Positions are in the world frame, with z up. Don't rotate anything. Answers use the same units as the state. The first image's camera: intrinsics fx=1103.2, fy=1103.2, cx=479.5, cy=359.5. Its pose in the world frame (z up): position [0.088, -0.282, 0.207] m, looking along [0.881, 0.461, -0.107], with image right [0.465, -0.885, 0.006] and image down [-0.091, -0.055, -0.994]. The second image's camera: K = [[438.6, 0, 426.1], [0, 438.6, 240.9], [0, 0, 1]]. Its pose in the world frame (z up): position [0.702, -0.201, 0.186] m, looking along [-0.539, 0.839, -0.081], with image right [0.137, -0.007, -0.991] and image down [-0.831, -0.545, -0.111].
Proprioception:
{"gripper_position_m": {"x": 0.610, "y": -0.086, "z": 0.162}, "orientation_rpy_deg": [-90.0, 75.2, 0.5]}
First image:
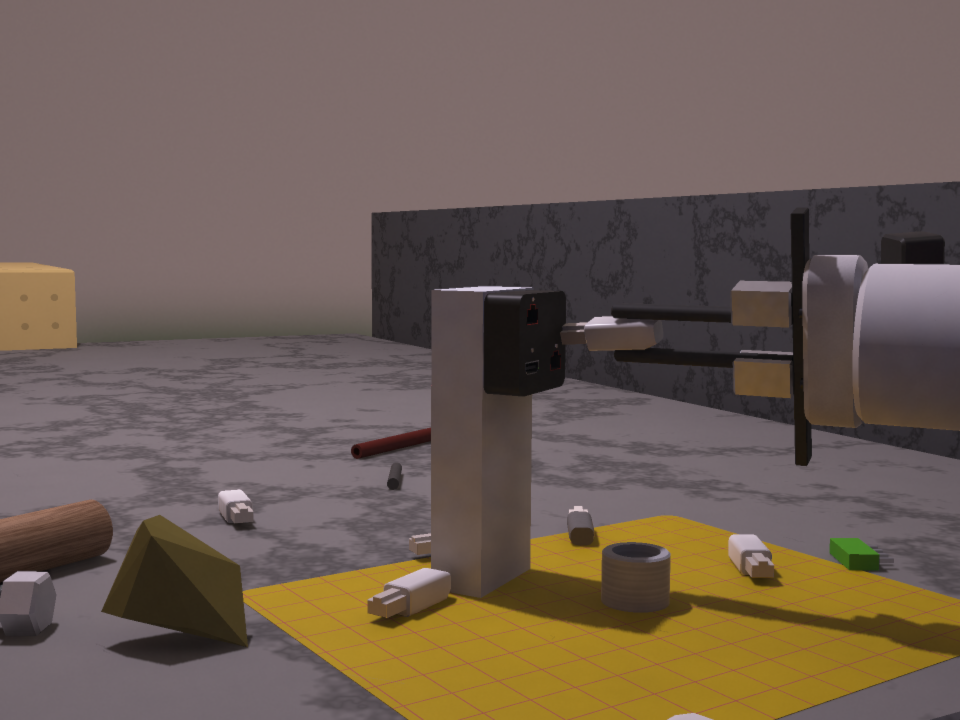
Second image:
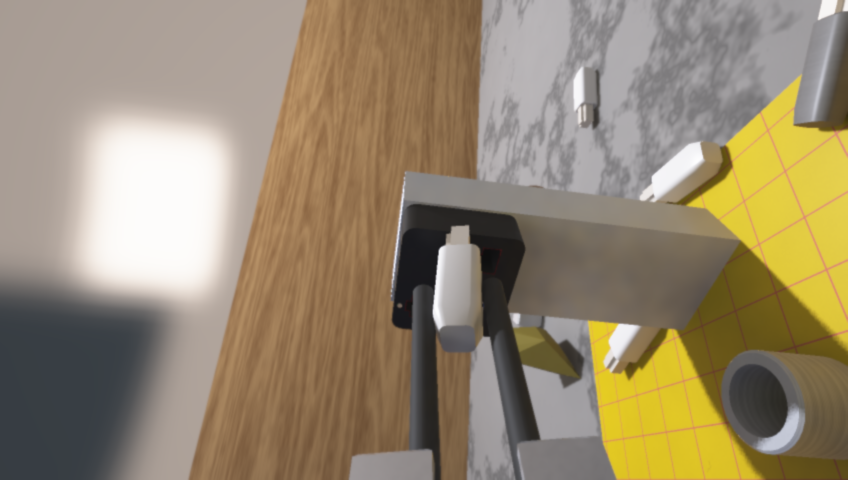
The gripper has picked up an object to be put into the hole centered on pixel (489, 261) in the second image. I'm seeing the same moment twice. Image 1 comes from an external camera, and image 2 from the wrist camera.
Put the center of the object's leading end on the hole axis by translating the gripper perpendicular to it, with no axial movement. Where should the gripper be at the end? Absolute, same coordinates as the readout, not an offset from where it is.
{"x": 0.600, "y": -0.086, "z": 0.149}

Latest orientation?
[-90.0, 75.2, 0.5]
